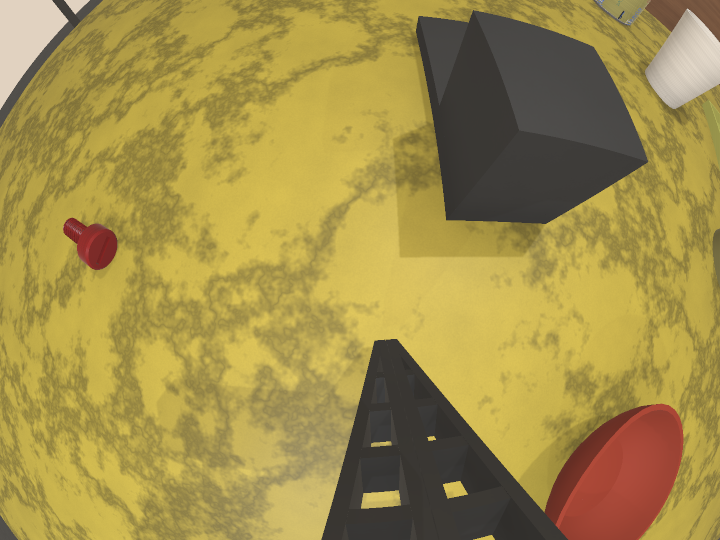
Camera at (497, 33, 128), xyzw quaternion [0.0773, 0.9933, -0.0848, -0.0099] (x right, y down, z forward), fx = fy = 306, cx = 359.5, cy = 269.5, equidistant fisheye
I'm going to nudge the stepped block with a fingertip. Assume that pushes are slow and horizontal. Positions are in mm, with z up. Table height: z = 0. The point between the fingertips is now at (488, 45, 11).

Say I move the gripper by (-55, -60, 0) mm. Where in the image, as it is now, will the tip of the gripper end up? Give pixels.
(483, 186)

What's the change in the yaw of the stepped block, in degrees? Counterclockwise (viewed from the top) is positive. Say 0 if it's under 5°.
0
